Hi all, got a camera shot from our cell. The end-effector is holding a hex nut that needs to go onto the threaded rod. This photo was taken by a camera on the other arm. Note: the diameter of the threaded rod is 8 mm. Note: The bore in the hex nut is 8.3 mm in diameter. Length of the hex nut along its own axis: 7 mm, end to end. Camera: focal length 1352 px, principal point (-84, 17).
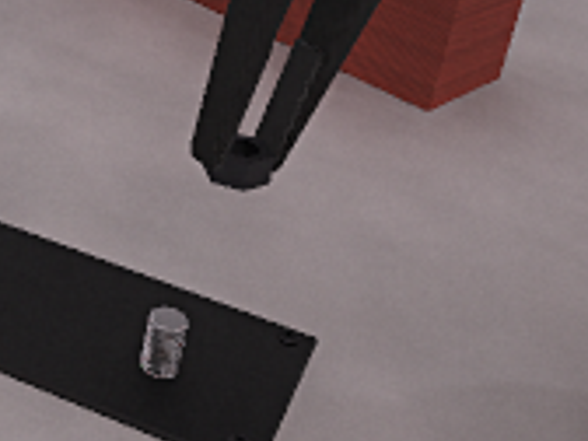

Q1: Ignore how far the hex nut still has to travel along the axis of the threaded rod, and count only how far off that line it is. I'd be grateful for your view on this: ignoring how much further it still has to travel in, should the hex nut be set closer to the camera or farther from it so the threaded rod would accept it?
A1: closer

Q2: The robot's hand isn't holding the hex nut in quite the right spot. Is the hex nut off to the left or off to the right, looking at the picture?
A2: It's off to the right.

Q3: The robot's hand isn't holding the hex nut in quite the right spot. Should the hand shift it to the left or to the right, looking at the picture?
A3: It should shift it to the left.
